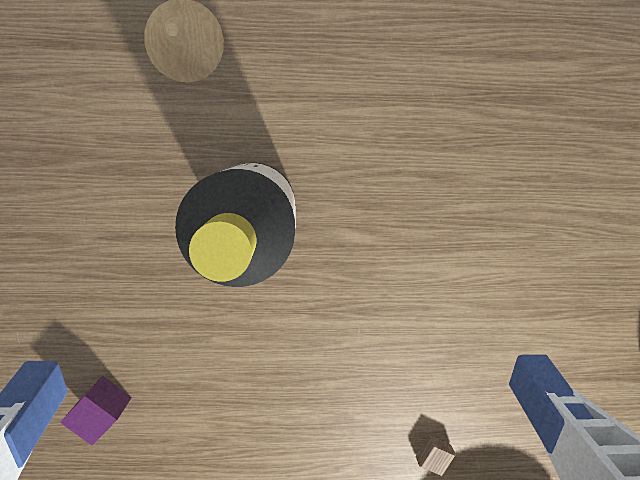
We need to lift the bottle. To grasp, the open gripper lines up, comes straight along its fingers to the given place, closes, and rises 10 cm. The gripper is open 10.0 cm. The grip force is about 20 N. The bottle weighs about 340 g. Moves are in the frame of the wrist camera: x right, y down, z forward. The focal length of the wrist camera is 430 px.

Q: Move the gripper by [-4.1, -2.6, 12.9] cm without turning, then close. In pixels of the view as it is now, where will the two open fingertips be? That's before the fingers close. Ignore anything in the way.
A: [133, 247] and [326, 247]

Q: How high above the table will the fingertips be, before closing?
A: 14.1 cm

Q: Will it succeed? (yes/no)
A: yes

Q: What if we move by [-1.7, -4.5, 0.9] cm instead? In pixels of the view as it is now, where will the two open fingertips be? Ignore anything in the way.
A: [17, 174] and [428, 178]

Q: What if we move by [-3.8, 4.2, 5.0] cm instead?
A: [37, 455] and [337, 448]

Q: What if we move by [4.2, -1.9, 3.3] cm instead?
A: [274, 277] and [599, 276]

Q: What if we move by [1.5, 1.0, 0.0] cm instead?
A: [134, 421] and [577, 412]
